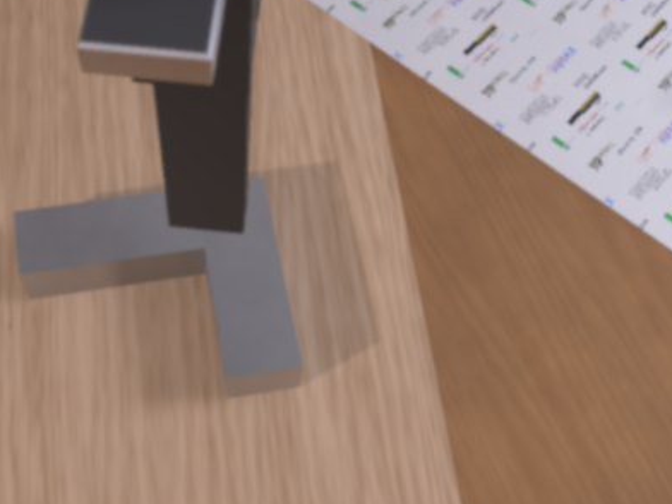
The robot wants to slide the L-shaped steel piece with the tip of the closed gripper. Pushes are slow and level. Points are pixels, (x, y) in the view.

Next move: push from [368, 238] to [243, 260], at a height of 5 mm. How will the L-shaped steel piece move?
It slides along with almost no turn.
